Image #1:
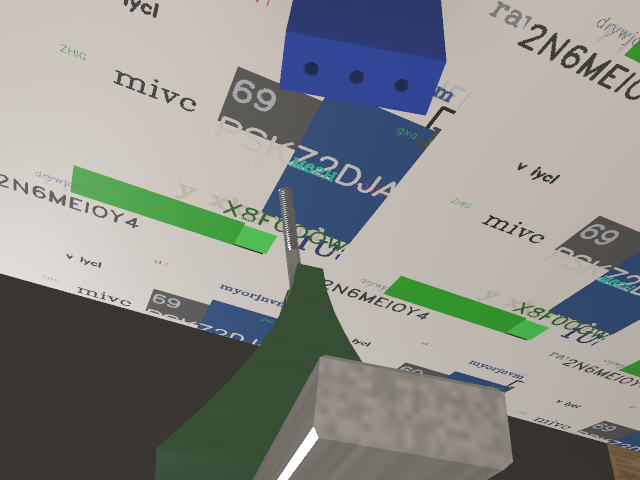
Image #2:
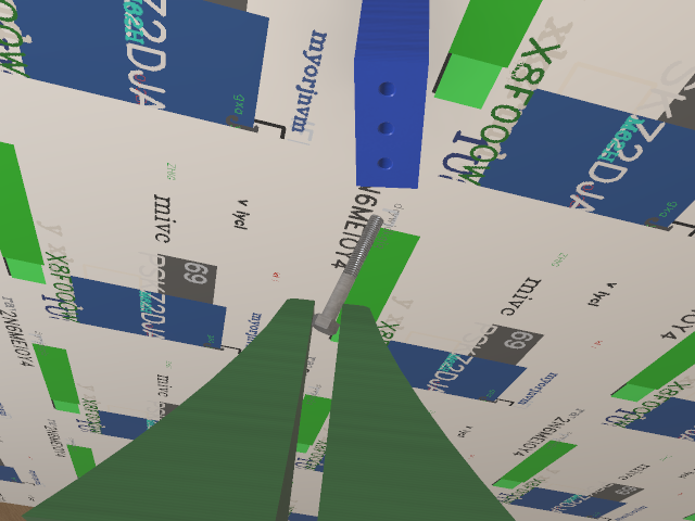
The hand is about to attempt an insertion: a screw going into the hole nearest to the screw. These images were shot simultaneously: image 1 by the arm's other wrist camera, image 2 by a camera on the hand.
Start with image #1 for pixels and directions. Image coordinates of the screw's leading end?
(285, 189)
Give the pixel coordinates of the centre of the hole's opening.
(311, 69)
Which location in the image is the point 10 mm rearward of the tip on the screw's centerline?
(290, 233)
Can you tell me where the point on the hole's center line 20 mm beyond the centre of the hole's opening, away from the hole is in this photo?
(303, 117)
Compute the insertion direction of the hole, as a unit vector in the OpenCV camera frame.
[0.09, -0.78, 0.62]
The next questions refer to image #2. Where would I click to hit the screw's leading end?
(377, 218)
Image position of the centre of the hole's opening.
(387, 89)
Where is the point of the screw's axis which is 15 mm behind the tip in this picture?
(345, 282)
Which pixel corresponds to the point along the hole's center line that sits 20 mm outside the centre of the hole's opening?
(383, 142)
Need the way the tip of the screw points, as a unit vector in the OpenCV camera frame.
[0.42, -0.84, 0.33]
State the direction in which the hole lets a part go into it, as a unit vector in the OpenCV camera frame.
[0.09, -0.78, 0.62]
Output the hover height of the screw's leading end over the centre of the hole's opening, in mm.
44.7
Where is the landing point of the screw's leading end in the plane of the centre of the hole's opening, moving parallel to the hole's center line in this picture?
(387, 84)
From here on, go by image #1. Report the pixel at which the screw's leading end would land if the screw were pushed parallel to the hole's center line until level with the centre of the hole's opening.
(306, 67)
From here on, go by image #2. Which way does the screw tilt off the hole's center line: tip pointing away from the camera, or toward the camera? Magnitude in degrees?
17° toward
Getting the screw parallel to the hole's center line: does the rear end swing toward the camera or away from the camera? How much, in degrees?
17° toward
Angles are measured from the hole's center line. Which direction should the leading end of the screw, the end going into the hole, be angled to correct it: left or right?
left
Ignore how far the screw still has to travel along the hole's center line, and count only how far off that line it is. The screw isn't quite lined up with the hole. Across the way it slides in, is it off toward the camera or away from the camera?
toward
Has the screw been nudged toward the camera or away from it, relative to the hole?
Toward it
